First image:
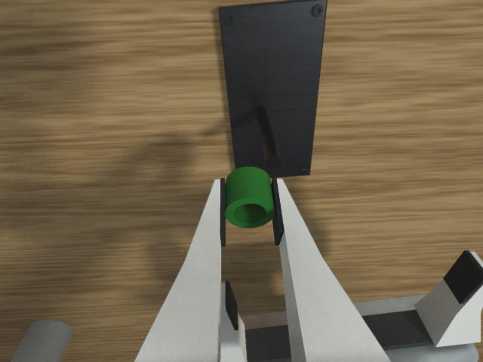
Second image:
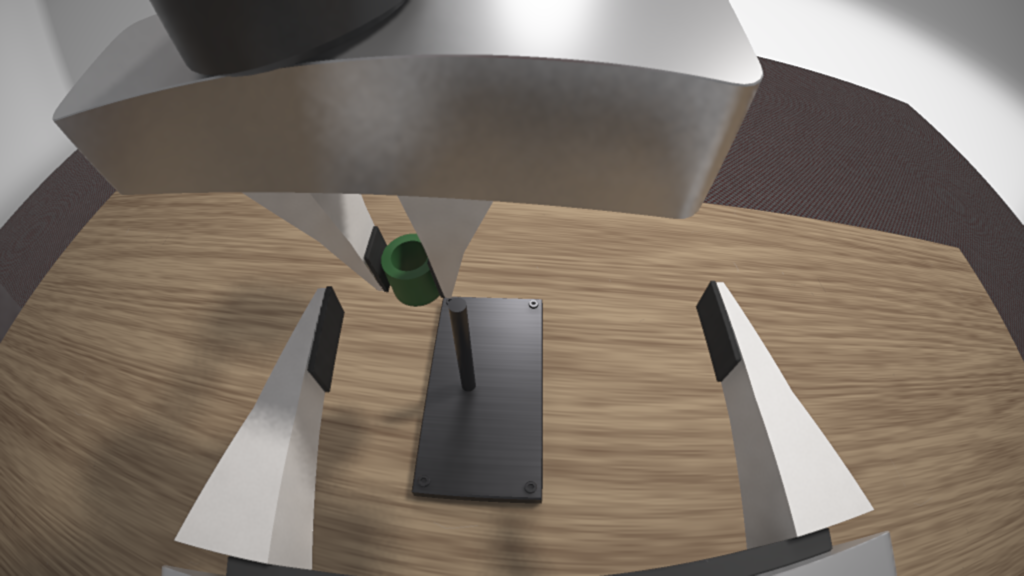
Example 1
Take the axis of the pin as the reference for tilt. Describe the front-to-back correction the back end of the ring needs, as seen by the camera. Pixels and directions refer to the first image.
Leaning toward the camera
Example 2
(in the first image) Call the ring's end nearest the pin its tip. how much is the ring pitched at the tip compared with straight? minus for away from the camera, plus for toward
+9°
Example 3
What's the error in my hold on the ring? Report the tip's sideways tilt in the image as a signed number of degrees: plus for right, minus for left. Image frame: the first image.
2°
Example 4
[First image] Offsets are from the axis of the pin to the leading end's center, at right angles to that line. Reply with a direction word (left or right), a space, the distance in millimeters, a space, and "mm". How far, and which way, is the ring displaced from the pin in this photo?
left 14 mm
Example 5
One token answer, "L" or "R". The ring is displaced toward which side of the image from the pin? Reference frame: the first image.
L
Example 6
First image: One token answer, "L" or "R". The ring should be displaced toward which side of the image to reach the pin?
R
